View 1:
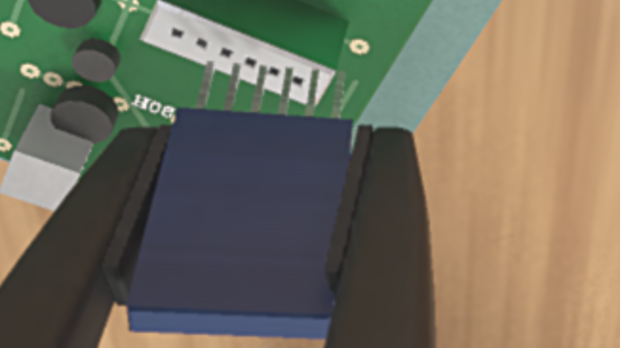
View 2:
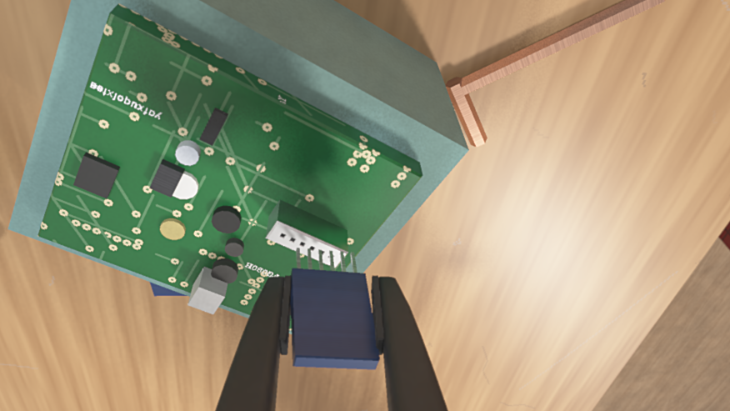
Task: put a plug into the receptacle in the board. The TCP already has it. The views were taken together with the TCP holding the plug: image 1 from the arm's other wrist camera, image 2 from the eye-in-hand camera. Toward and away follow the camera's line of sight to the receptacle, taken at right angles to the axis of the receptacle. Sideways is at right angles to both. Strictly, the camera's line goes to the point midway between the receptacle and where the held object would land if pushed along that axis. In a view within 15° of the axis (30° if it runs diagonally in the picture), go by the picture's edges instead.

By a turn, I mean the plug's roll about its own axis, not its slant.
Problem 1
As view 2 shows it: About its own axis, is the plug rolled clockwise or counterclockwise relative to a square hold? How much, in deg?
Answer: 10.9° clockwise
